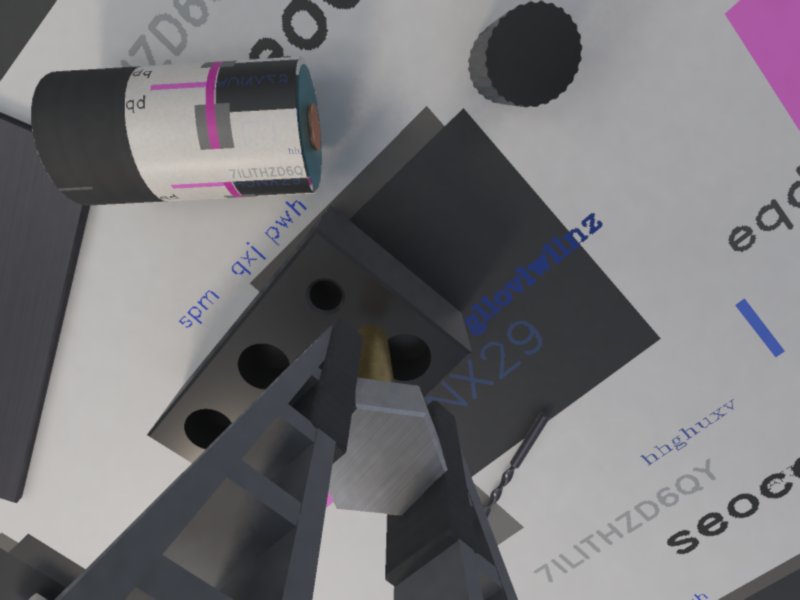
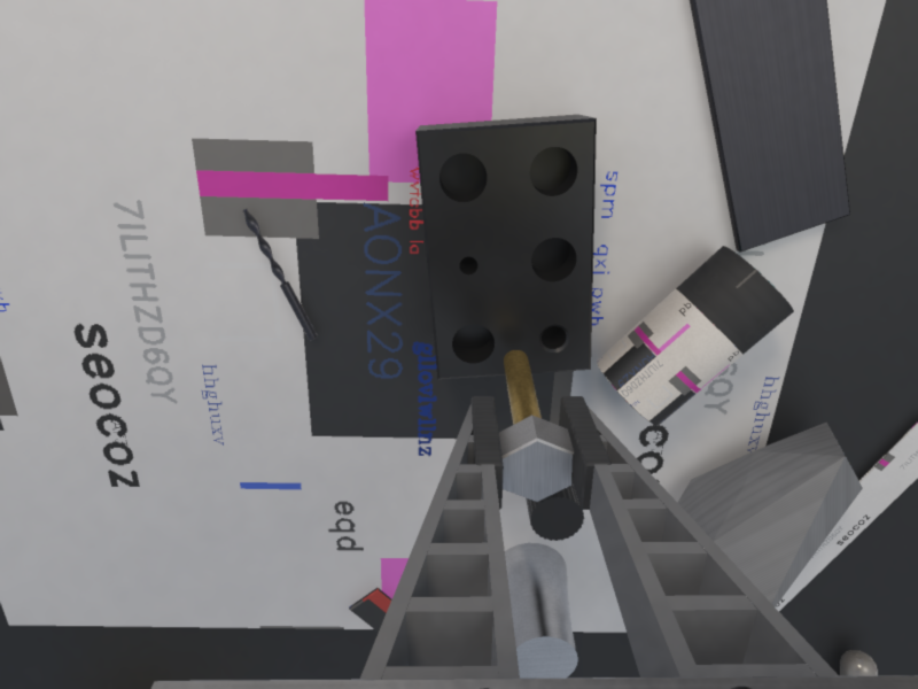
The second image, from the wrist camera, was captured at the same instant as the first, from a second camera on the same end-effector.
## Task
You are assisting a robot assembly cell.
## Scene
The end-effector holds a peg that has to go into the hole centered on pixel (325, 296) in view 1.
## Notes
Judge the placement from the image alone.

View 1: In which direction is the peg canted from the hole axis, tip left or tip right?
left
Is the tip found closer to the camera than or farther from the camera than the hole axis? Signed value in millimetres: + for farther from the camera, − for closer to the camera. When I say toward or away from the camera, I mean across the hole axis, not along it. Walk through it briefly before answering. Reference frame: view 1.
View 1: tip at (370, 339), hole at (325, 296)
View 2: tip at (515, 360), hole at (554, 338)
Let g be the gap along the axis, d the offset away from view 1's camera, and s the offset to the right in view 1
s ≈ 13.8 mm
In view 1 it looks 6.2 mm out along the axis: 0.39 g + 0.91 d - 0.12 s = 6.2
In view 2 it looks 1.9 mm out along the axis: 0.42 g - 0.9 d + 0.11 s = 1.9
Solving: g = 10.1 mm, d = 4.3 mm
Answer: +4.3
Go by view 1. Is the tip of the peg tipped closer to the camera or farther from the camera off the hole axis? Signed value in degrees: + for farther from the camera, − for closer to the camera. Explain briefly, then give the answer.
Tip at (370, 339)
50 mm back along its center line: (379, 451)
If it were straight, that would be at (354, 477)
The difference has a component of 28.2 px closer to the camera
At about 5.11 px/mm, that's 28.2 / 5.11 = 5.5 mm
Its back end leans asin(5.5 / 50) = 6° that way, so its tip points farther from the camera
Answer: +6
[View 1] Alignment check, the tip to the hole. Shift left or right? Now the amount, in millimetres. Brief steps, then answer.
Tip at (370, 339), hole at (325, 296)
Gap along the axis ≈ 10.2 mm
Pushed straight in, it lands at (372, 322)
Its miss has a component of 52.3 px right
Scale that way ≈ 3.78 px/mm
Offset = 52.3 / 3.78 = 13.8 mm
Answer: left, 13.8 mm
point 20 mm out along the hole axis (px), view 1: (313, 329)
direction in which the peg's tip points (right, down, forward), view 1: [-0.08, -0.28, 0.96]
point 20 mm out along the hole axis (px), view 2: (564, 363)
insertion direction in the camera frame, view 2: [-0.01, -0.39, 0.92]
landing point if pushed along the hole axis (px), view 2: (512, 348)
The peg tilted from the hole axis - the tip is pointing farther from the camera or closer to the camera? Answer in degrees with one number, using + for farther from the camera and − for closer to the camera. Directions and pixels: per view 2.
-7
